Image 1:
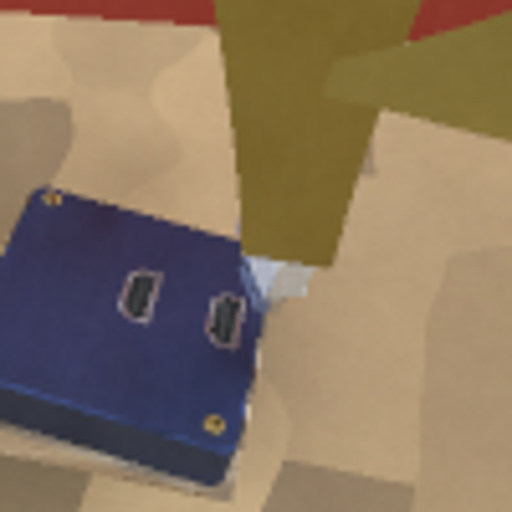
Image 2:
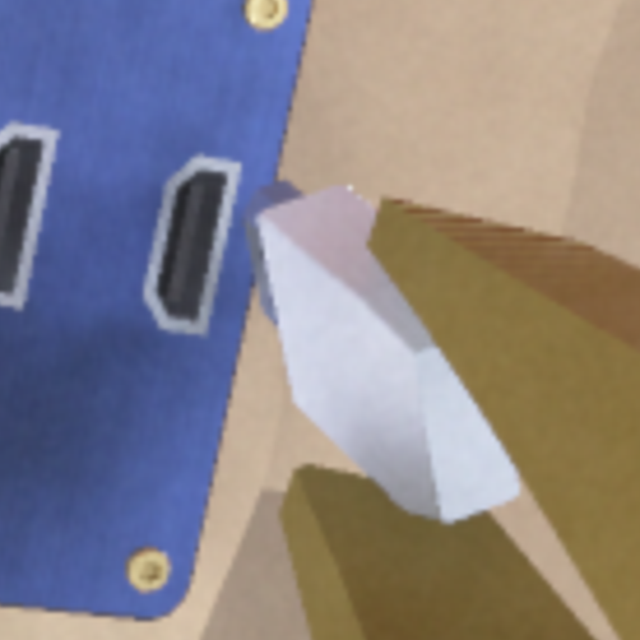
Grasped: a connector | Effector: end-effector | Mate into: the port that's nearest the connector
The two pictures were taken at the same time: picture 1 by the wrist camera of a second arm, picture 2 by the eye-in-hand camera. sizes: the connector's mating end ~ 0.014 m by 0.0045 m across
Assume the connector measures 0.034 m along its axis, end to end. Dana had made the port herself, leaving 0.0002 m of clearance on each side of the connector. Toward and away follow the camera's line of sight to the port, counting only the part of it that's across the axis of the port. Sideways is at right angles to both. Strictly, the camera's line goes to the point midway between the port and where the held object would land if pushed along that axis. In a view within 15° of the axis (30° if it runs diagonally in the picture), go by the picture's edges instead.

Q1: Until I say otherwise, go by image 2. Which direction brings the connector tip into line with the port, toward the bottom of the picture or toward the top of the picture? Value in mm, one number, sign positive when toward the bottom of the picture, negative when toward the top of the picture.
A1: 2.0

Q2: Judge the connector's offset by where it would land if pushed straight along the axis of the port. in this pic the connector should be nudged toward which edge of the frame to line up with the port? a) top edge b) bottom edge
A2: b

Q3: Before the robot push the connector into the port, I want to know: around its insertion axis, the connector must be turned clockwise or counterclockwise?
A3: Clockwise

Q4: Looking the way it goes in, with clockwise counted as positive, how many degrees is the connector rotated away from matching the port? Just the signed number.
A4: -29

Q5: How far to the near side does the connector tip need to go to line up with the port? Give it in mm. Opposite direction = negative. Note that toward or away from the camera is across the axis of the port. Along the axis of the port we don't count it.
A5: 3.5

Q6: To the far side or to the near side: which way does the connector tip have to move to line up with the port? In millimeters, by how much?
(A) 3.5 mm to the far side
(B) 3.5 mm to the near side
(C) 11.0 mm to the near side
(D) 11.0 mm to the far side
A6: B

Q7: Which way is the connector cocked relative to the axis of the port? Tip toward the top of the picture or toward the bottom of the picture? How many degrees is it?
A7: up, 10°

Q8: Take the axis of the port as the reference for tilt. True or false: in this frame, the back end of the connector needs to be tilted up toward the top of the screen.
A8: True
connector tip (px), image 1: (256, 288)
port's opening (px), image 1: (224, 319)
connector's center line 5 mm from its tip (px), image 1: (262, 274)
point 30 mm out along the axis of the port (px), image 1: (265, 209)
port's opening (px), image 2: (189, 244)
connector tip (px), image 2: (274, 255)
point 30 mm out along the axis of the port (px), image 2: (345, 311)
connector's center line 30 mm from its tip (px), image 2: (438, 401)
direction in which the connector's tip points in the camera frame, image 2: [-0.23, -0.30, 0.92]
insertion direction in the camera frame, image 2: [-0.27, -0.12, 0.96]
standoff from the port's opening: 9.4 mm
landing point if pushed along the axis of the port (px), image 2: (229, 237)
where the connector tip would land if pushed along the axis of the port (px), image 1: (243, 321)
